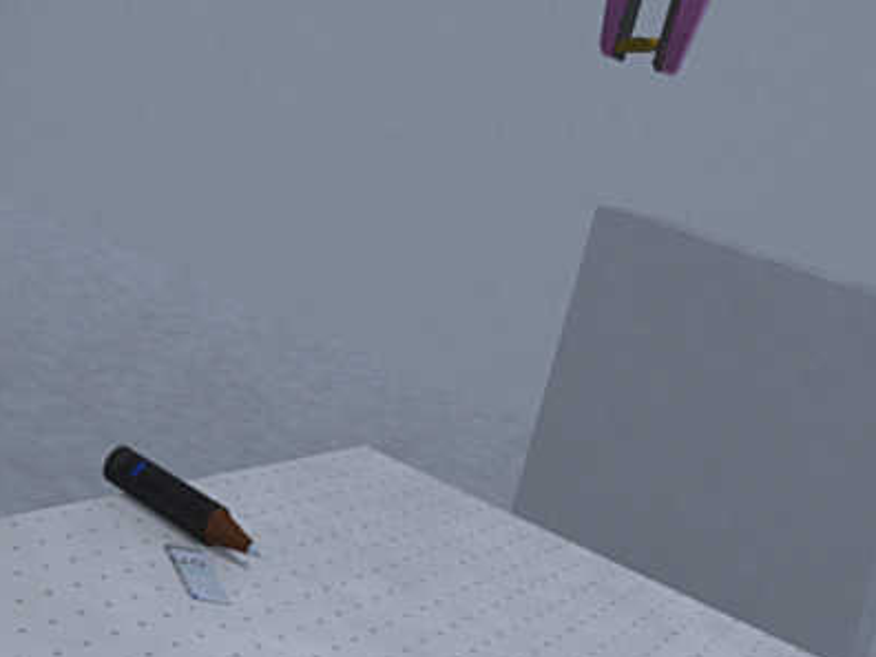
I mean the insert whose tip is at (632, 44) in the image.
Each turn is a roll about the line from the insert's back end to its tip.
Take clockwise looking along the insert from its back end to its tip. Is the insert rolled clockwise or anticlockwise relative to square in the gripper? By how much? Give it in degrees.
Clockwise, 27 degrees
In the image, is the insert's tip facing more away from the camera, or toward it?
Toward
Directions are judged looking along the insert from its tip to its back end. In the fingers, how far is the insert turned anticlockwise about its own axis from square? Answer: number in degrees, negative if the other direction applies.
27
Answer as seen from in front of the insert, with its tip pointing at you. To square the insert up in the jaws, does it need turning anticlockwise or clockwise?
Clockwise
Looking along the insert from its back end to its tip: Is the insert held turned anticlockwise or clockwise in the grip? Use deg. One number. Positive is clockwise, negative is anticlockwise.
27
